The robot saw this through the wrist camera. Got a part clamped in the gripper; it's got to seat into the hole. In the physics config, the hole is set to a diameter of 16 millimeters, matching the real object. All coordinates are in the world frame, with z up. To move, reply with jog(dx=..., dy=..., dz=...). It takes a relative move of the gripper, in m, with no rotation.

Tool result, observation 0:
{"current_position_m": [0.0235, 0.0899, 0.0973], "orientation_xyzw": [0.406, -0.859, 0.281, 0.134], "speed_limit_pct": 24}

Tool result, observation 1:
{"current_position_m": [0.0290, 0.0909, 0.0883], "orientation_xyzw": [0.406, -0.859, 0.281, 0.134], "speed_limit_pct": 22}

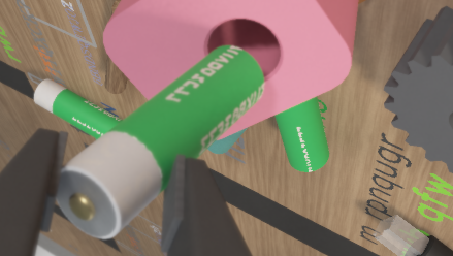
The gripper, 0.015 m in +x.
jog(dx=0.0150, dy=0.0000, dz=0.0000)
